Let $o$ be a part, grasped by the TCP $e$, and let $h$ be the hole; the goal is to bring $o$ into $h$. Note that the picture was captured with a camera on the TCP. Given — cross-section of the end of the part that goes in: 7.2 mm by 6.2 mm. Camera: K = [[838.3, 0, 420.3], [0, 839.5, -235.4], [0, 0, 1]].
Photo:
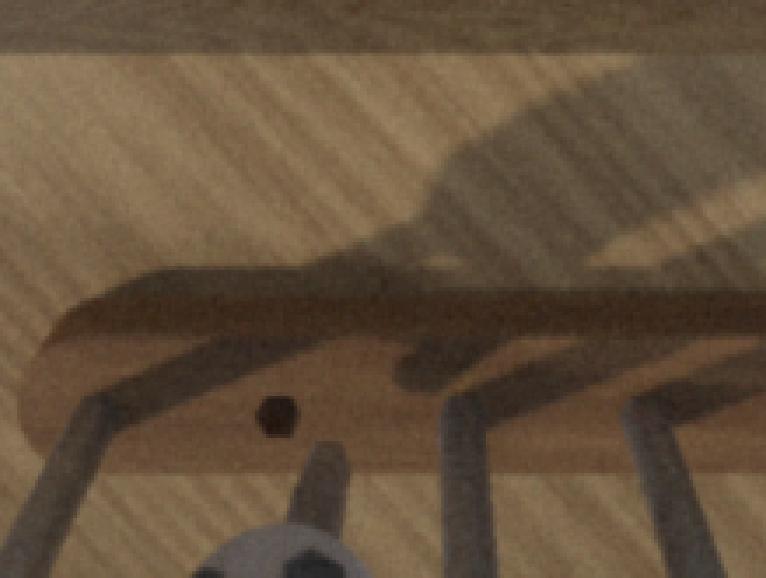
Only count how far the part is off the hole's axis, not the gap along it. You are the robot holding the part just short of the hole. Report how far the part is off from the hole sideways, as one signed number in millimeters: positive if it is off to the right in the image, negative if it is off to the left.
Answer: +8.4 mm
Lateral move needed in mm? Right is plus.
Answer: -8.4 mm
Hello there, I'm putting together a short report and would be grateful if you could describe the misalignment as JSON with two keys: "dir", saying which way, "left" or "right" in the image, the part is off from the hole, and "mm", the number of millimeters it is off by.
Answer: {"dir": "right", "mm": 8.4}
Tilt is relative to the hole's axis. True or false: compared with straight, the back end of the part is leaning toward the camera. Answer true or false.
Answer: true
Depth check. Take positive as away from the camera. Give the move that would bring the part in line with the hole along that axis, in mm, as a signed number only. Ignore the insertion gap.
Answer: +1.7
